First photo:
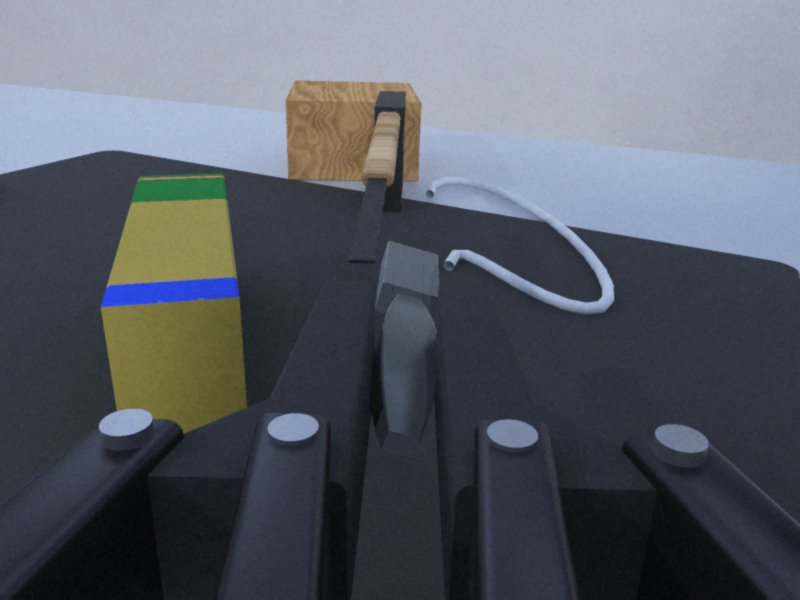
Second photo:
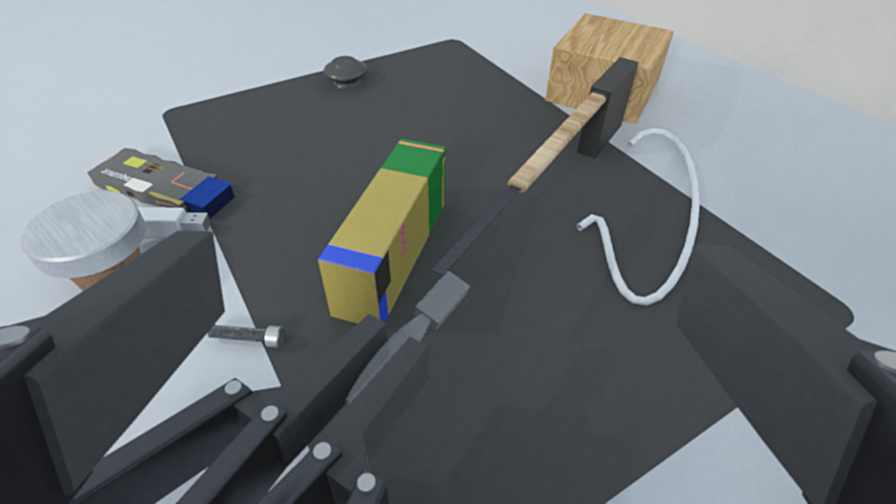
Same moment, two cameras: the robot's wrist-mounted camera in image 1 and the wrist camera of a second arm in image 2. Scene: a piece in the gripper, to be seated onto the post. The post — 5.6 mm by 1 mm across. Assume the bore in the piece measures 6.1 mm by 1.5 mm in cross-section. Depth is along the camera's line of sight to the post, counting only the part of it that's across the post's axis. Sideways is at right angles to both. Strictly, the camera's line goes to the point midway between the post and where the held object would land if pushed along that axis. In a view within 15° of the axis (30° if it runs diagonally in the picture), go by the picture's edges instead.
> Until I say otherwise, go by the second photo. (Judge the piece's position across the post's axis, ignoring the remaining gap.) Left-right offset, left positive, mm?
-8 mm

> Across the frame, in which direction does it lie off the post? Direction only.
right

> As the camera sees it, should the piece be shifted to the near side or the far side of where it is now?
the far side

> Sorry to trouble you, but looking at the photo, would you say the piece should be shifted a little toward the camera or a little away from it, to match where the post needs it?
away

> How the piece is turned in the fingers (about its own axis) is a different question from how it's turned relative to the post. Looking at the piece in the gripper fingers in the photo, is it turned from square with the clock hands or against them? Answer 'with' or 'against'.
with

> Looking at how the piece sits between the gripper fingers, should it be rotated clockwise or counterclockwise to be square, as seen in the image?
Counterclockwise

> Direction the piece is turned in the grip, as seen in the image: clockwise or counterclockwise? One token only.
clockwise

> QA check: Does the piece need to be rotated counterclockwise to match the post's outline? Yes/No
Yes

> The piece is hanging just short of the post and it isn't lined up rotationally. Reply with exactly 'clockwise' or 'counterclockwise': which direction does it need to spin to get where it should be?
counterclockwise
